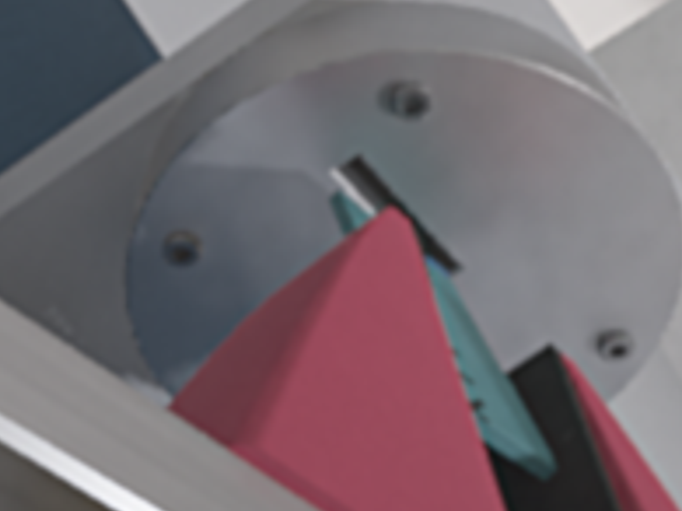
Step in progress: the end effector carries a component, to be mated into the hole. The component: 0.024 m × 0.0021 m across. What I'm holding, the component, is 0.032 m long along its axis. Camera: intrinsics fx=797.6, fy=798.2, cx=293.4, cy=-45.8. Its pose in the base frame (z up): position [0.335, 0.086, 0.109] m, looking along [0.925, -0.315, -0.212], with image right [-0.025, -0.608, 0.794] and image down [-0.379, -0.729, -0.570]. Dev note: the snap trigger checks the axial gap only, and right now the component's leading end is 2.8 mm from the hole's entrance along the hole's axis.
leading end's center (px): [389, 236]
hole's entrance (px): [399, 221]
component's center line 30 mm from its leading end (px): [479, 416]
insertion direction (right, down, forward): [-0.03, -0.38, 0.92]
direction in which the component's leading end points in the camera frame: [-0.22, -0.32, 0.92]
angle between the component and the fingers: 11.4°
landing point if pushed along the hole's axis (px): [386, 222]
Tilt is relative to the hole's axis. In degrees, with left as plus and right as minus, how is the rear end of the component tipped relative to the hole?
-11.3°
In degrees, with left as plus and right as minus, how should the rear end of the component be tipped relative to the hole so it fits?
+11.3°
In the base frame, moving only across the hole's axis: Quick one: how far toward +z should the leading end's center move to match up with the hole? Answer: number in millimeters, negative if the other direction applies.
2
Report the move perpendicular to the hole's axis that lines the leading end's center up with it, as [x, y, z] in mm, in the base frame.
[0.0, -1.1, 1.6]
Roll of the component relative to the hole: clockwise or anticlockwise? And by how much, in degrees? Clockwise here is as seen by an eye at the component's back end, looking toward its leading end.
anticlockwise, 6.9°
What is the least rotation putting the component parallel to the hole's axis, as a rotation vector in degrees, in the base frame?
[0, -10, -4]
